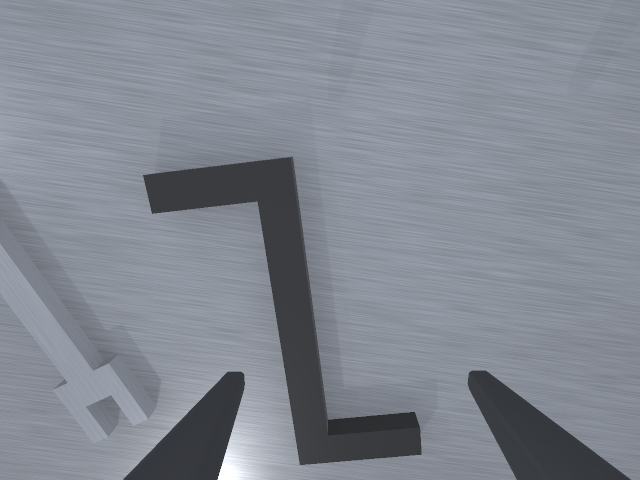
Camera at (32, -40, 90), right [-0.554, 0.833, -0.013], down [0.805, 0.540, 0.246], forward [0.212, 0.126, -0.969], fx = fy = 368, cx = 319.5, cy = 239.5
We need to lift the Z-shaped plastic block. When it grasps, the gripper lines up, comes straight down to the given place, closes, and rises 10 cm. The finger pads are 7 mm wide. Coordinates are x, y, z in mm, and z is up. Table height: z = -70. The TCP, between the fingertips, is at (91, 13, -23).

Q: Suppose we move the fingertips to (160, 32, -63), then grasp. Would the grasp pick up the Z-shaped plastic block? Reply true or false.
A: false
